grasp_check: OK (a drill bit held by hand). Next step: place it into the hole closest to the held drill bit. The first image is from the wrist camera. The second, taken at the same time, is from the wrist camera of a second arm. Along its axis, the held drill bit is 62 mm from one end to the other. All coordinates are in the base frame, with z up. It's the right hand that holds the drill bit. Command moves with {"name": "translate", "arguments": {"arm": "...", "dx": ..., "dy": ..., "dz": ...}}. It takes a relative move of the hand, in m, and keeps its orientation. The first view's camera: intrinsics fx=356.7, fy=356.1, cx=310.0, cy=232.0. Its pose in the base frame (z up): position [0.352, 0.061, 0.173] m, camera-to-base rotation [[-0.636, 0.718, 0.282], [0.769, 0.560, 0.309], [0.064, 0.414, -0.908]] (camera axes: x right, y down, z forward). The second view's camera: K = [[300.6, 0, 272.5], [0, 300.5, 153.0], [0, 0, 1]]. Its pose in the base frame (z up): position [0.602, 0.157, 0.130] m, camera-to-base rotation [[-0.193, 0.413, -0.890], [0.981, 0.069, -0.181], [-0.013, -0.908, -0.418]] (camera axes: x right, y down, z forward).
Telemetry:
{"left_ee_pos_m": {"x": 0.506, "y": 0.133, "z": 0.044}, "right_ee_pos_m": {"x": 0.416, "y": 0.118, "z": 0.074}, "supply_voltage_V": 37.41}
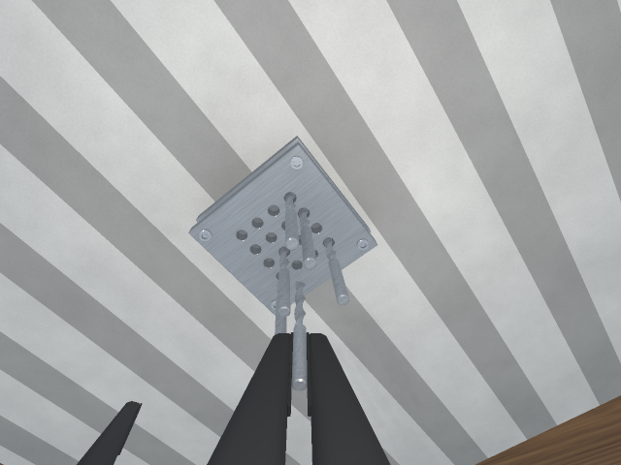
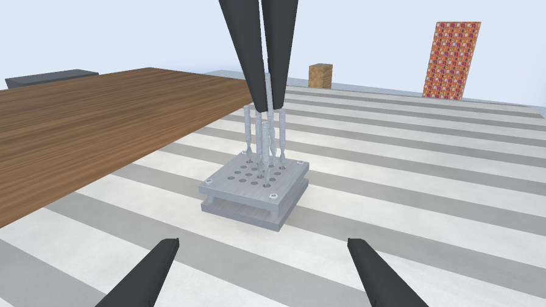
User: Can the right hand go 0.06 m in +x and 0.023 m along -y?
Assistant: {"name": "translate", "arguments": {"arm": "right", "dx": 0.060, "dy": -0.023, "dz": 0.000}}
